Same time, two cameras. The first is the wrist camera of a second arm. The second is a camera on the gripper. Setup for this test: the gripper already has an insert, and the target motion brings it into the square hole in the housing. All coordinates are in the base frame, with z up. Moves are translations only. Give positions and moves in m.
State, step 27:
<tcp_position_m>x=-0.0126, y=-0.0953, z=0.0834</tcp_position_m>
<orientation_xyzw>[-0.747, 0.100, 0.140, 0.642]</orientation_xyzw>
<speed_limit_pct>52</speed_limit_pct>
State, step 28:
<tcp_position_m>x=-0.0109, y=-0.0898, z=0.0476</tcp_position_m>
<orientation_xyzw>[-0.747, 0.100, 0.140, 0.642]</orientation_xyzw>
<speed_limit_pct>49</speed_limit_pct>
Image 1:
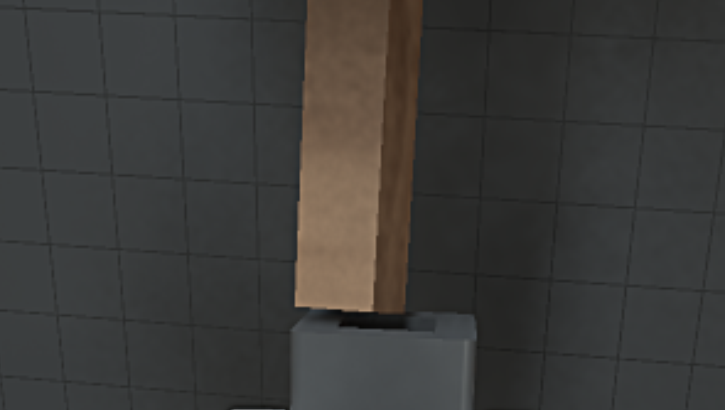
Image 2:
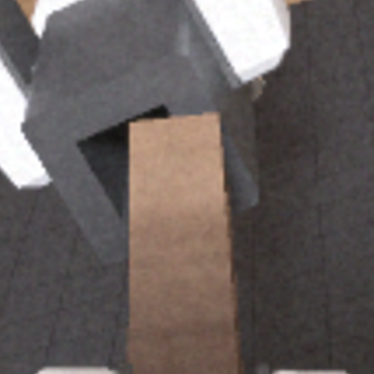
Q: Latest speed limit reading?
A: 49%

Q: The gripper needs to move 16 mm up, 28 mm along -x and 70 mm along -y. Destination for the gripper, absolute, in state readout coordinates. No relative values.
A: x=-0.0389, y=-0.1598, z=0.0636
